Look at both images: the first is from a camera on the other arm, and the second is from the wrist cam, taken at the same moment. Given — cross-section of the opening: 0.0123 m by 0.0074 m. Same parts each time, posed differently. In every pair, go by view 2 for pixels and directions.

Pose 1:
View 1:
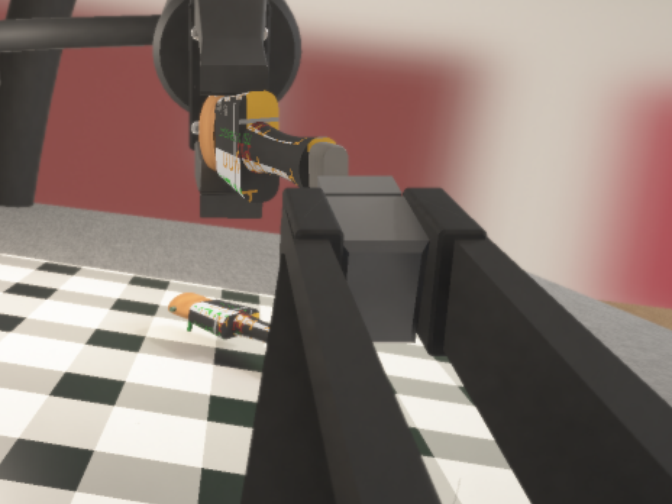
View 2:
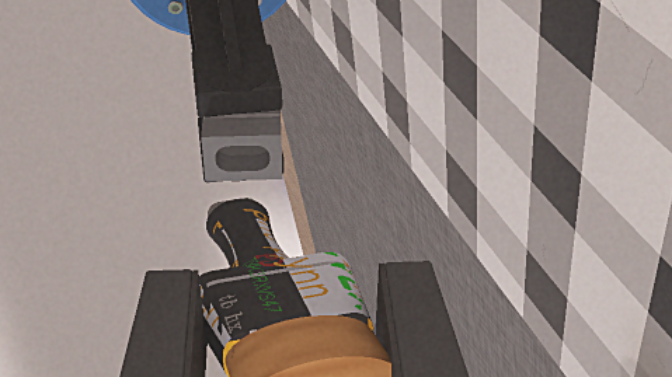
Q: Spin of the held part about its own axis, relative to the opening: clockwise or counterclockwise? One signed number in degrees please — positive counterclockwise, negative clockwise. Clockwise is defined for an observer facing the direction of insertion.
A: 1

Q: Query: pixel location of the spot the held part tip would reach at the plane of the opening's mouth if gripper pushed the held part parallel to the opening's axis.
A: [234, 159]

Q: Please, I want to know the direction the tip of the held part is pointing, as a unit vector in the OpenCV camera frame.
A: [-0.22, -0.28, 0.93]

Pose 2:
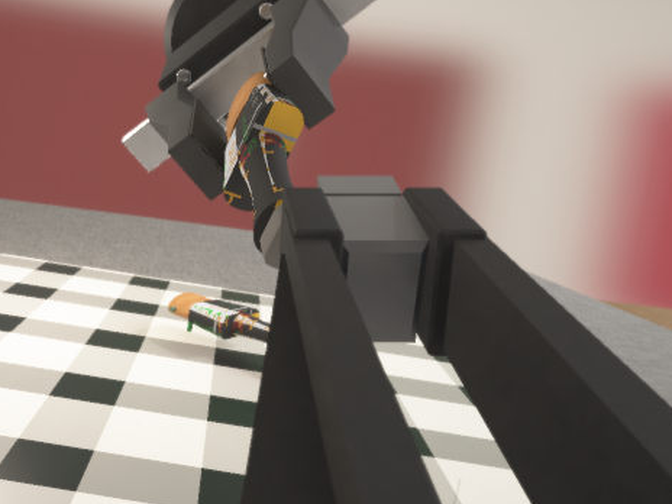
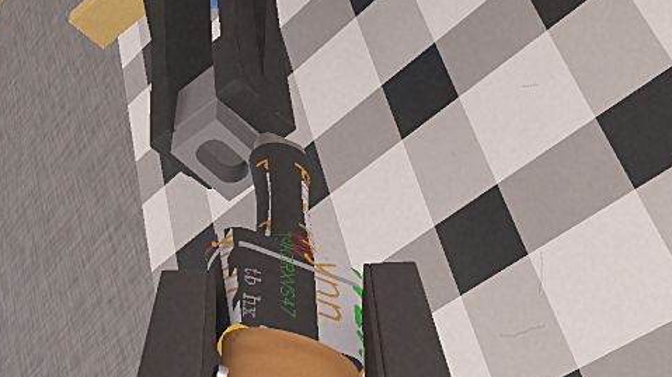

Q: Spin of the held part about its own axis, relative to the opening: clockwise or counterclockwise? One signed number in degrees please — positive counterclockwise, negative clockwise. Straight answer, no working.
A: 22

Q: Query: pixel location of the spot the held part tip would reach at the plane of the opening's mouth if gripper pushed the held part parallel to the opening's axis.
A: [279, 147]

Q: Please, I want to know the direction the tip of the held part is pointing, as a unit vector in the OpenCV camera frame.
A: [-0.03, -0.54, 0.84]

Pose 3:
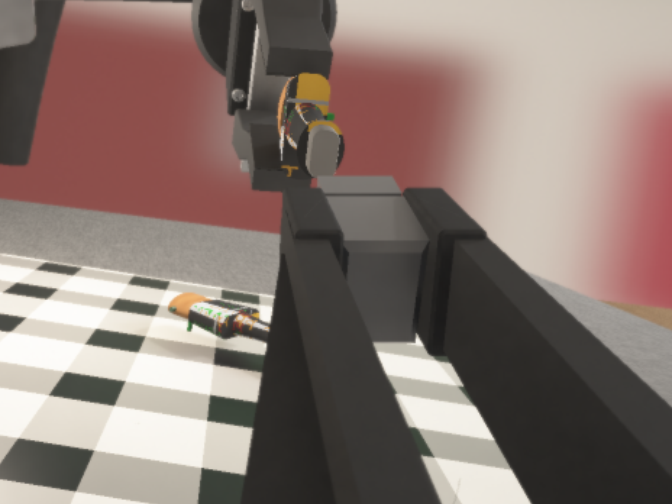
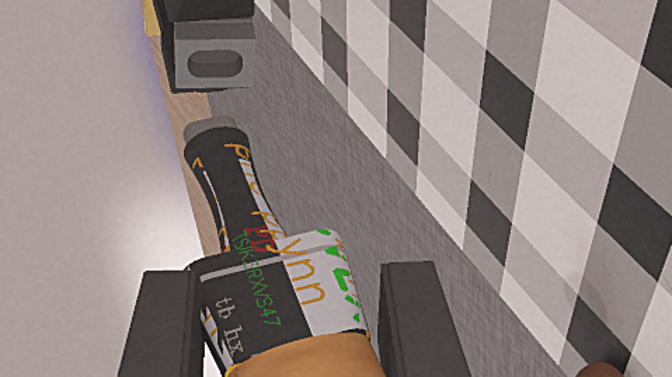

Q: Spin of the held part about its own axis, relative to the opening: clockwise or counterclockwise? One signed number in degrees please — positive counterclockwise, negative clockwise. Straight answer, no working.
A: 5

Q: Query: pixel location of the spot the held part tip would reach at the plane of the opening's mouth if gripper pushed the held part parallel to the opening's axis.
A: [203, 59]

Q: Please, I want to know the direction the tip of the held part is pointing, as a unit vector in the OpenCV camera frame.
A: [-0.29, -0.62, 0.73]

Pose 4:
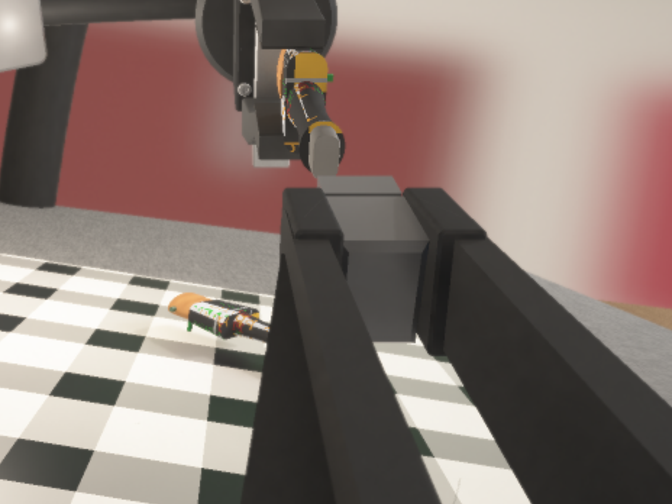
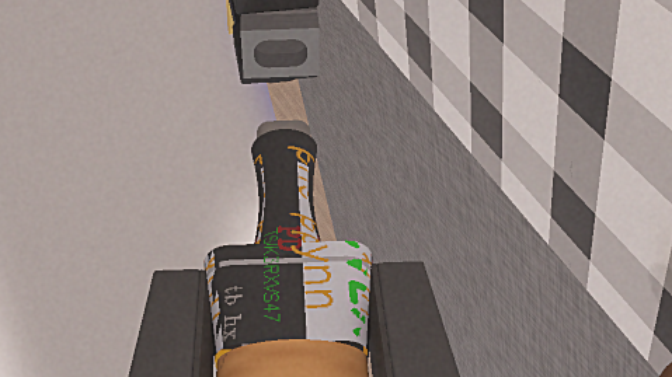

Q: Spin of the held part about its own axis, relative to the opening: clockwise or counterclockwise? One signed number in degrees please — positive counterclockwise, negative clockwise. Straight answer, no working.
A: 0

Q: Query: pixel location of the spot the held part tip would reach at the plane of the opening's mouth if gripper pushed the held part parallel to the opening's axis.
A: [280, 53]

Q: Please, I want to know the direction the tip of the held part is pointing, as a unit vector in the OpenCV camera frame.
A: [-0.02, -0.61, 0.79]
